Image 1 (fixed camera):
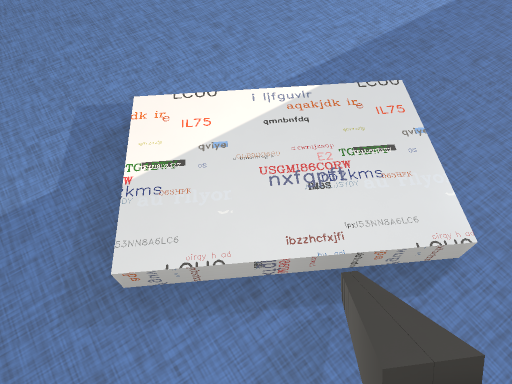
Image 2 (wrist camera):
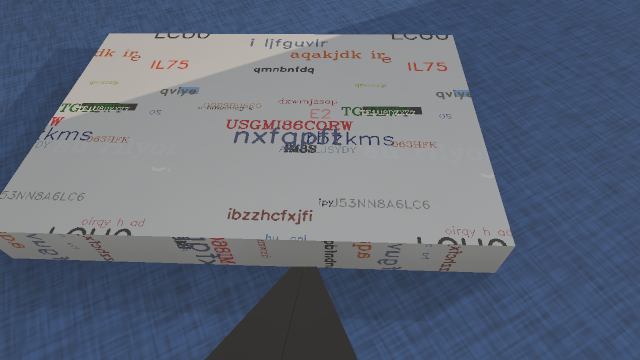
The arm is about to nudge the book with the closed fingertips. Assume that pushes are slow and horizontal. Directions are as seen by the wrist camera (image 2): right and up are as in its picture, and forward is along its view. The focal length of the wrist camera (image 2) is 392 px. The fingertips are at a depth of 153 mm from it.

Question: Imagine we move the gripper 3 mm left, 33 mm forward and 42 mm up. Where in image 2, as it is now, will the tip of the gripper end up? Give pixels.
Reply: [302, 177]

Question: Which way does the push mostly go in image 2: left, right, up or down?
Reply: up

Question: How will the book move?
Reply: It slides, and turns counterclockwise by about 5° (seen from above).

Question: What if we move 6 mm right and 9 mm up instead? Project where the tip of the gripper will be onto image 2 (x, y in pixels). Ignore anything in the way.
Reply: [321, 262]

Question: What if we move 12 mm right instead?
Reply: [336, 285]
